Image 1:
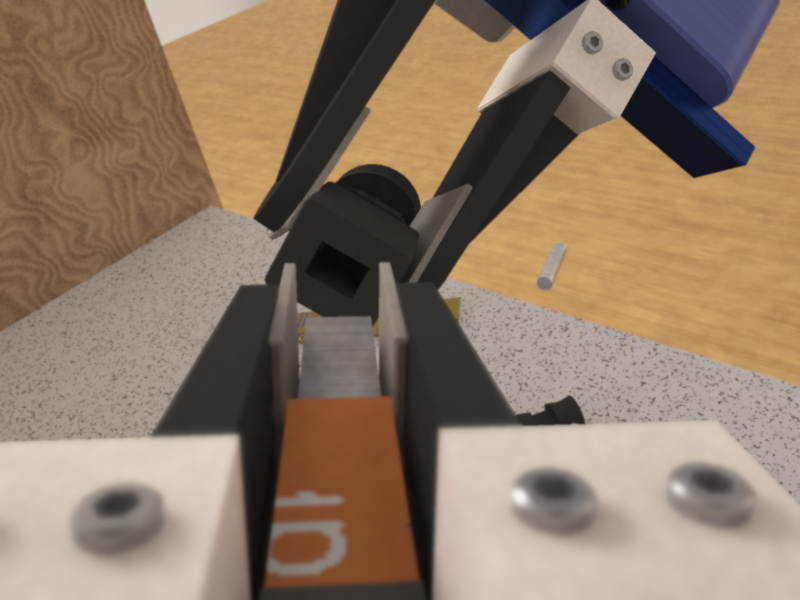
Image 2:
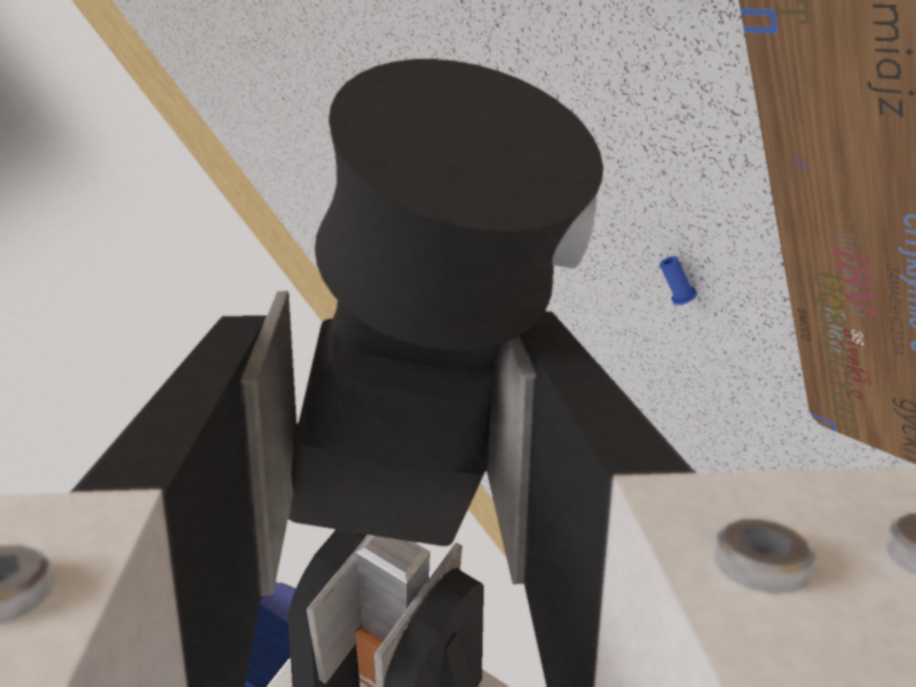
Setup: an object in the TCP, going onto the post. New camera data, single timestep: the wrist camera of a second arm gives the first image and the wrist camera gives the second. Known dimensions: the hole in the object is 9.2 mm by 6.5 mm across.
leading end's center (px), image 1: (337, 270)
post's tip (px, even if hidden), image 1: (338, 334)
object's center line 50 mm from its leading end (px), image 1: (374, 211)
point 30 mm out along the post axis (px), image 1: (337, 270)
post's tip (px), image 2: (393, 548)
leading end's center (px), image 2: (379, 472)
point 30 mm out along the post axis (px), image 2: (391, 420)
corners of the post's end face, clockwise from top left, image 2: (382, 525), (422, 549), (405, 572), (364, 548)
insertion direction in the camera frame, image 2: [-0.05, 0.69, 0.72]
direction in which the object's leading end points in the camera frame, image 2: [-0.21, 0.62, 0.75]
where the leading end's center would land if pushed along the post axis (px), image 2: (382, 561)
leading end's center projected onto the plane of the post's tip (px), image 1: (337, 318)
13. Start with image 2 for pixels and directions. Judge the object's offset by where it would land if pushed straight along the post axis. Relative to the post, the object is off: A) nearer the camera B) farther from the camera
A
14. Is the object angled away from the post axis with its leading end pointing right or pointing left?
left
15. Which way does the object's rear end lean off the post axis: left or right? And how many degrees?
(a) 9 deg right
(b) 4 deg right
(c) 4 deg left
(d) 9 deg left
a
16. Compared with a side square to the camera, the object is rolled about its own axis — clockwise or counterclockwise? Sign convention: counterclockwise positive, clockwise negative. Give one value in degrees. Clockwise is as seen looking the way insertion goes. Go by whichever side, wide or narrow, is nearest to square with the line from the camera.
+6
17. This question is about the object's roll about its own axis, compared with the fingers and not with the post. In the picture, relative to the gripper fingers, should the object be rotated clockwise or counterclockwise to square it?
It should be rotated counterclockwise.
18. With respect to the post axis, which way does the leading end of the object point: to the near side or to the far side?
far side
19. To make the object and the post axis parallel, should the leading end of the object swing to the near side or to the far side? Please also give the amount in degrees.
near side, 5 deg
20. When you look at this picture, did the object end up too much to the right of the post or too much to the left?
left
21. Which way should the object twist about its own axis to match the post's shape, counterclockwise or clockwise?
clockwise
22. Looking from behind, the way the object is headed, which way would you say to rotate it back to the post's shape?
Clockwise.
